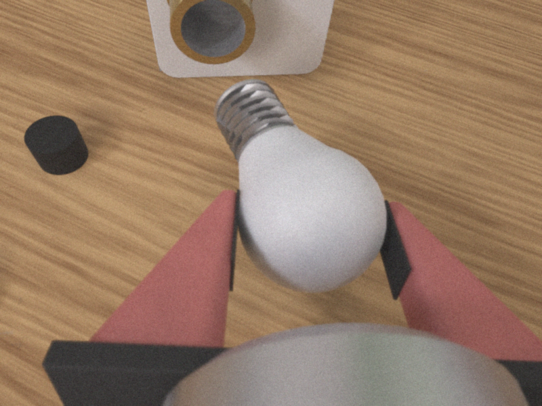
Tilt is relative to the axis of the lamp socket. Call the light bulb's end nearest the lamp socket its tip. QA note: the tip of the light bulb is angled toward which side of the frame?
Left

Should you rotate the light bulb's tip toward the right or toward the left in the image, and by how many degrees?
Toward the right, 18°

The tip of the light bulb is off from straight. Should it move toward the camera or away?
away

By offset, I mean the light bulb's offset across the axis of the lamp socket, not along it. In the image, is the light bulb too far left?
No

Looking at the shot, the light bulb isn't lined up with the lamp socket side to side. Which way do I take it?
Left

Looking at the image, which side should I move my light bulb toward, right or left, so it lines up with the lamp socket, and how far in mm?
Left, 8.5 mm

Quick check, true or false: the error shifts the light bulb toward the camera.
False
